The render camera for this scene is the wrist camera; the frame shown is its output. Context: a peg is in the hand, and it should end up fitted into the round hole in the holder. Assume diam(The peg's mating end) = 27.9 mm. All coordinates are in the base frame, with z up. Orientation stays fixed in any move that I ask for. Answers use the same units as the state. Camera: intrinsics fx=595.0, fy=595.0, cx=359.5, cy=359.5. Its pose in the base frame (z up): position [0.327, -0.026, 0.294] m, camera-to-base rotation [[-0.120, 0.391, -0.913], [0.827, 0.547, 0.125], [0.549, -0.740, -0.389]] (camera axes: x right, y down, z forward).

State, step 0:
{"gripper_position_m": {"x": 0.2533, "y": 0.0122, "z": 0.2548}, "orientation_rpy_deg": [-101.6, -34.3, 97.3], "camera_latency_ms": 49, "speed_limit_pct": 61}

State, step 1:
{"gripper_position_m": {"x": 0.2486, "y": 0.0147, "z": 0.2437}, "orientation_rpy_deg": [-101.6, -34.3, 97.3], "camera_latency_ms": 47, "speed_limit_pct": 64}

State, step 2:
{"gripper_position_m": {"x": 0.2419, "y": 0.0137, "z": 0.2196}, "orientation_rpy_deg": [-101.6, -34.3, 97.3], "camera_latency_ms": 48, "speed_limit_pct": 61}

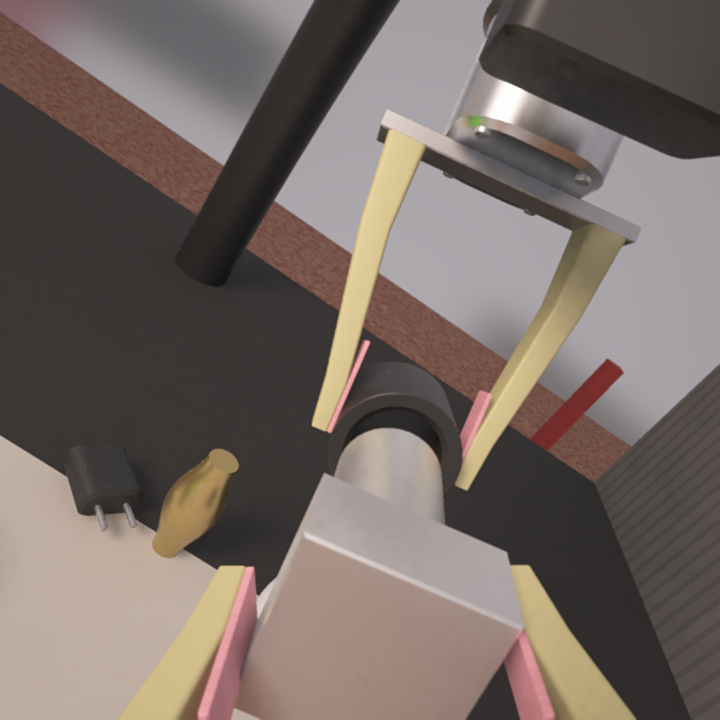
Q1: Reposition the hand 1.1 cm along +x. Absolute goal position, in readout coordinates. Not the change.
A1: {"x": 0.2529, "y": 0.0137, "z": 0.2196}

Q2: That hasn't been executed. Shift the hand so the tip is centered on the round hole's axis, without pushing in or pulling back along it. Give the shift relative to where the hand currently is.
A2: {"x": 0.0009, "y": 0.0071, "z": -0.0059}
